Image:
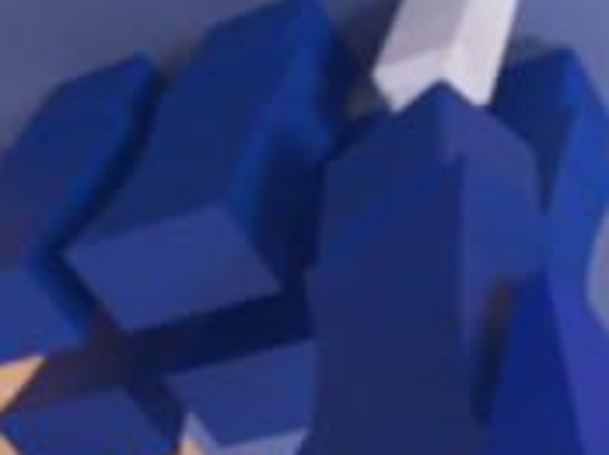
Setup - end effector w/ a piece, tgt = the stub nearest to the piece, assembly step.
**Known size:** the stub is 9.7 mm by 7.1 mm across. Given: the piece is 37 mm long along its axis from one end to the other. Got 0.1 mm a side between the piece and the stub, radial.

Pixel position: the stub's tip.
[426, 97]
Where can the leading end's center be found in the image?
[430, 159]
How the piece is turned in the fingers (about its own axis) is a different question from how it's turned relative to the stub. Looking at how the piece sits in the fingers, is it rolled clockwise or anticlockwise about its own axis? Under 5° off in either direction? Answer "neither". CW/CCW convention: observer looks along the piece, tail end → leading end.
neither
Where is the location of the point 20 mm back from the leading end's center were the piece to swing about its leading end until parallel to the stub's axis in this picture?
[377, 323]
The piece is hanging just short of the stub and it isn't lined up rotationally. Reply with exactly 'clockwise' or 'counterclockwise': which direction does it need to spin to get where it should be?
clockwise
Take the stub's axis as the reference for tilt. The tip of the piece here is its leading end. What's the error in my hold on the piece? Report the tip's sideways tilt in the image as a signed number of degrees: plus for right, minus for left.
-11°
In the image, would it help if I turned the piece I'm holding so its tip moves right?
Yes
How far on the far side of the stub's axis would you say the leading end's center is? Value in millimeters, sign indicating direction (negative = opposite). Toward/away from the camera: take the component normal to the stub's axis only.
-1.9
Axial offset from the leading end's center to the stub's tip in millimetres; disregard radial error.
10.6 mm
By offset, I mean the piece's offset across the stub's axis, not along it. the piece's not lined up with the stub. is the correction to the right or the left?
to the left
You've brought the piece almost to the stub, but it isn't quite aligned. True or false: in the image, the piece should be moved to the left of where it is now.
True
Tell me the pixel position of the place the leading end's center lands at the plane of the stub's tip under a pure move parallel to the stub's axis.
[452, 89]
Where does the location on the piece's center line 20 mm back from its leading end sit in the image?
[428, 329]
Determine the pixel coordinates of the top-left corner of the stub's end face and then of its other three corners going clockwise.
[379, 88], [449, 65], [474, 106], [404, 128]
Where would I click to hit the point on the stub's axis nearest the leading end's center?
[402, 167]
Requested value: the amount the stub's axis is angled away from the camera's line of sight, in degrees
38
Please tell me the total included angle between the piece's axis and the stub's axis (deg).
11
